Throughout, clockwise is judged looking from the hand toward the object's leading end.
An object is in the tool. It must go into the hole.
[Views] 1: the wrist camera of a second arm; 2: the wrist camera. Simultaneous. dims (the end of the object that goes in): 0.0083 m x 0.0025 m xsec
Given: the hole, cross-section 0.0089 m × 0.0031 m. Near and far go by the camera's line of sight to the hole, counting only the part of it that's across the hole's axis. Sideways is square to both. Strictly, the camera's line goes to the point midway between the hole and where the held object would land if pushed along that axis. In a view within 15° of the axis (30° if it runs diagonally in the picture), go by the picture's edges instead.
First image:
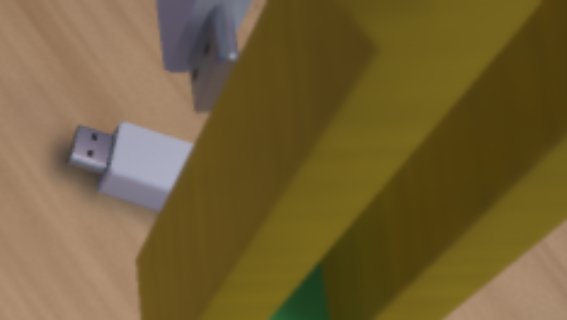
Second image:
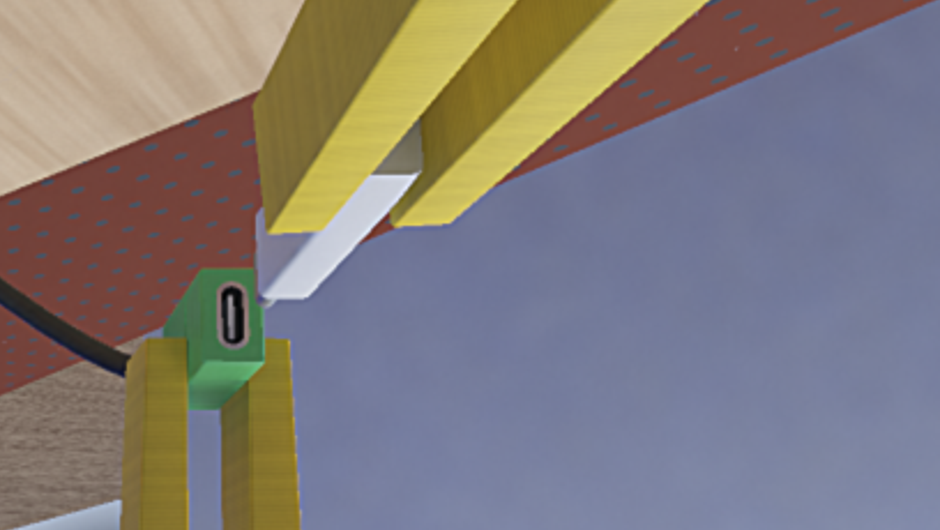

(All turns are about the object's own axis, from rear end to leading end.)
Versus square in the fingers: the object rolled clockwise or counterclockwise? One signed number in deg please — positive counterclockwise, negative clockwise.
-3
